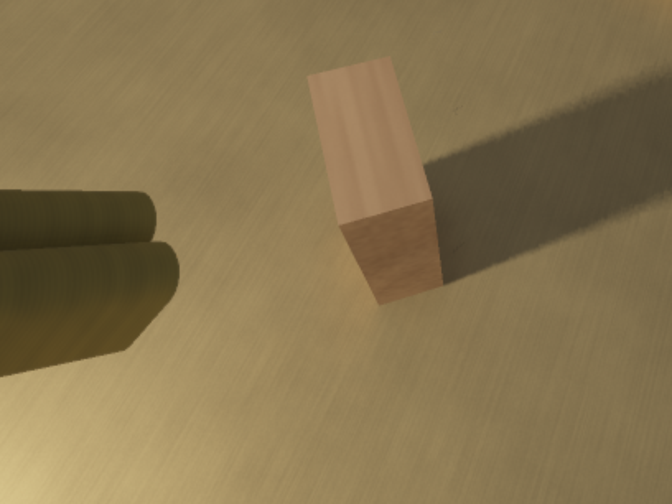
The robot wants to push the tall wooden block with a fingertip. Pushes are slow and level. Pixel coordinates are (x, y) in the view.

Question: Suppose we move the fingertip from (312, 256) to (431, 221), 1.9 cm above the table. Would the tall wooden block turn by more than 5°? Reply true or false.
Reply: true
